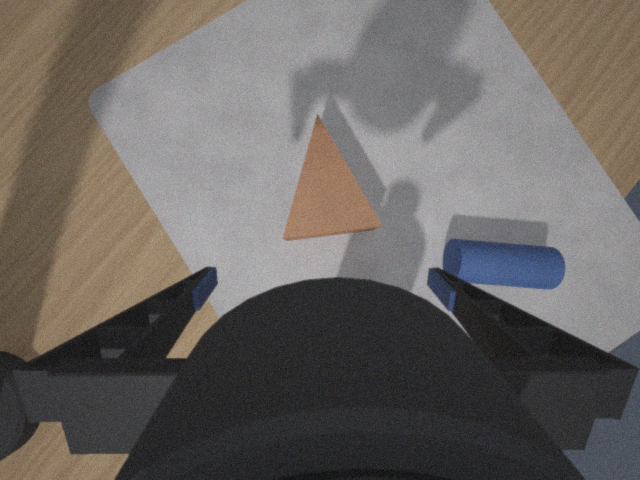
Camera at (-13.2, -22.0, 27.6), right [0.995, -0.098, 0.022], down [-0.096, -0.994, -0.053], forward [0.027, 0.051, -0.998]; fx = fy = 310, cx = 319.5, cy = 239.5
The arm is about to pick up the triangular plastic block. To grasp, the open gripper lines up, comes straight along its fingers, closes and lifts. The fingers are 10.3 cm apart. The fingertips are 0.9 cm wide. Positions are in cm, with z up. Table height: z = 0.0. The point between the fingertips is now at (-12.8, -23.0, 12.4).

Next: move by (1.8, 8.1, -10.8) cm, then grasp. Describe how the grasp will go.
It's held firmly, and lifts cleanly.

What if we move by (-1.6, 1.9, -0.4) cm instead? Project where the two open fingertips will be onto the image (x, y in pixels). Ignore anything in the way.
(184, 239) and (389, 240)

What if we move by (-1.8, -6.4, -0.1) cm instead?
(191, 413) and (405, 412)

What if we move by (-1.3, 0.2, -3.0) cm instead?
(210, 270) and (386, 271)

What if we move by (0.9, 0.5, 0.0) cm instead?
(234, 263) and (443, 264)

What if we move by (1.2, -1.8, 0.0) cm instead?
(244, 309) and (454, 310)

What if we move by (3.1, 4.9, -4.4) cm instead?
(280, 189) and (440, 191)

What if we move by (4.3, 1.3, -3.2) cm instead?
(305, 242) and (475, 243)

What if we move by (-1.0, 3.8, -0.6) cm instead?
(196, 202) and (396, 204)
